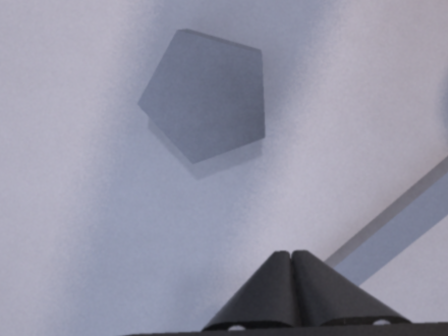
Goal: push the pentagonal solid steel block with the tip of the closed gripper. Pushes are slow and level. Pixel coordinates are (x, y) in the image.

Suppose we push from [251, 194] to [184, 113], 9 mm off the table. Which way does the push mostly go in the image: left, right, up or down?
up

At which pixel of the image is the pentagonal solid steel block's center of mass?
[210, 94]

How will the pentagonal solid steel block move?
It slides, and turns clockwise by about 30° (seen from above).
